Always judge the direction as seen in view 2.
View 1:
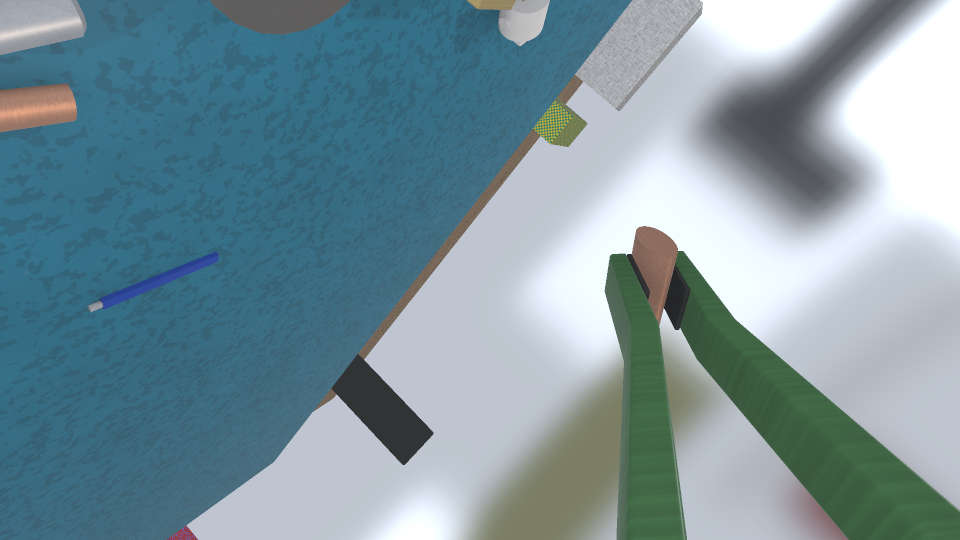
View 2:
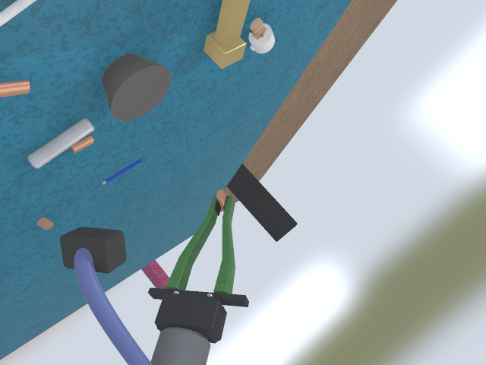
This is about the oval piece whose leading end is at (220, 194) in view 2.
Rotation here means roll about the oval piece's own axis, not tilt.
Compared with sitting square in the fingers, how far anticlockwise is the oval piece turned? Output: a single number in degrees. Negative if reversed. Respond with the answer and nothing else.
12

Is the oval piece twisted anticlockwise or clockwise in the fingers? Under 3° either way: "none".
Anticlockwise
